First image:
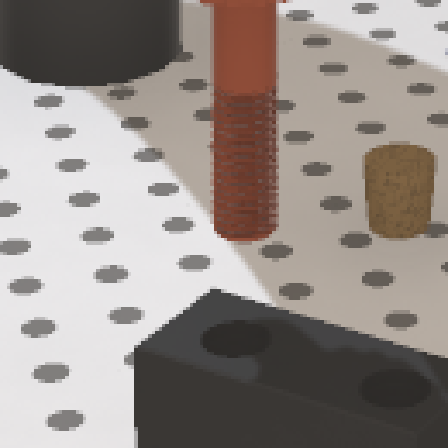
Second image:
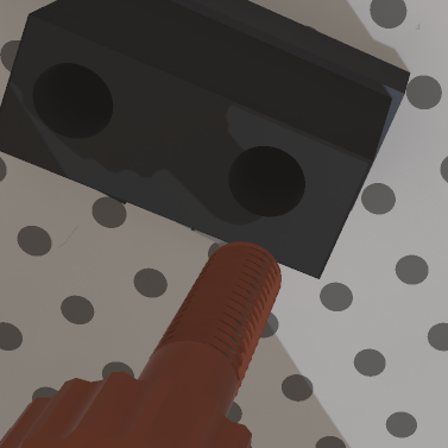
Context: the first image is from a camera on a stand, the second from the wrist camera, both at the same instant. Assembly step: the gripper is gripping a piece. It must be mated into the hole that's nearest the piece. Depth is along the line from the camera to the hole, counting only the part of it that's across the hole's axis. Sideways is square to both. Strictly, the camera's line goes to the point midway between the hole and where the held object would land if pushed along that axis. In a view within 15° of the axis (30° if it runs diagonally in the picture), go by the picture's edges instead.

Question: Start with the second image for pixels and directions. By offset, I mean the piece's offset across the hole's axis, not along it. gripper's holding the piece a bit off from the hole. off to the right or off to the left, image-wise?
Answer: to the right

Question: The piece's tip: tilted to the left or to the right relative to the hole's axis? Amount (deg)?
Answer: 0°

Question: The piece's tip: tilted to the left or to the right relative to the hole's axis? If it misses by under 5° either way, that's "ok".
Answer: ok

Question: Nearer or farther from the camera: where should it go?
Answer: nearer

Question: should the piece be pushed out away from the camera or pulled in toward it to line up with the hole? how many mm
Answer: pulled in toward the camera, 9.7 mm

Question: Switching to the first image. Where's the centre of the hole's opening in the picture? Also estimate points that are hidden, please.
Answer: (236, 339)

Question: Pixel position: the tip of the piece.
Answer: (245, 228)

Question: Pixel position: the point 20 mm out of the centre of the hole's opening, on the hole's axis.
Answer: (236, 264)

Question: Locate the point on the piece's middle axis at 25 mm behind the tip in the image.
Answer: (244, 133)

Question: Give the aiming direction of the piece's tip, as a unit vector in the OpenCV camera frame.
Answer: [-0.03, 0.96, 0.27]

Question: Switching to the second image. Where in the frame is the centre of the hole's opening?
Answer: (266, 181)

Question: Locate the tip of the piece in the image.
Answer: (244, 274)

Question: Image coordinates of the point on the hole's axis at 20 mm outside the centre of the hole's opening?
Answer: (246, 218)

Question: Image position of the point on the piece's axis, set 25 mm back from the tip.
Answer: (212, 338)

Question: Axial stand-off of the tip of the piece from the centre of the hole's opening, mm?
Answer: 23.9 mm

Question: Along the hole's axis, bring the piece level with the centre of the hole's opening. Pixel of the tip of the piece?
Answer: (268, 226)

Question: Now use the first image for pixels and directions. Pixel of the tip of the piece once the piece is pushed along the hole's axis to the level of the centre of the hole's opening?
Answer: (245, 316)
